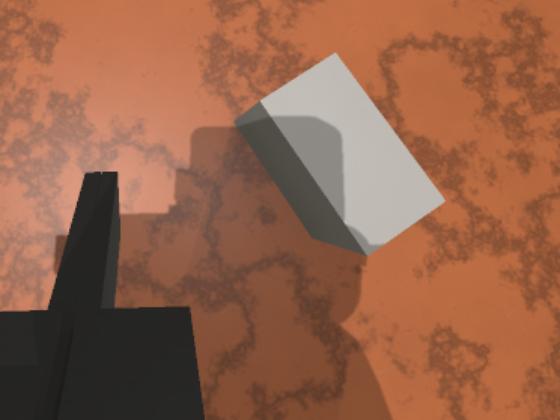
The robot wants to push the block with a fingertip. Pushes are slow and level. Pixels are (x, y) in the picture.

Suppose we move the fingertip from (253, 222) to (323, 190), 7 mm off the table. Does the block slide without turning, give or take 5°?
No
